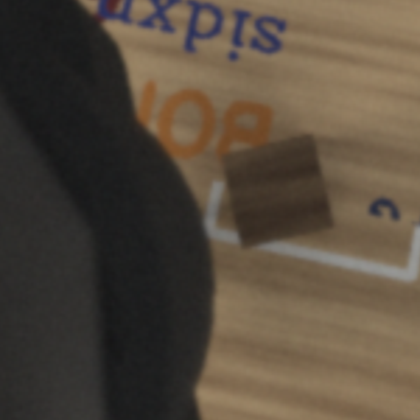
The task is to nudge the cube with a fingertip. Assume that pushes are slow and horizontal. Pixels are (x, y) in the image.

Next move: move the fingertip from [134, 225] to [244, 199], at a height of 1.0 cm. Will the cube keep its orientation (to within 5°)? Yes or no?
Yes
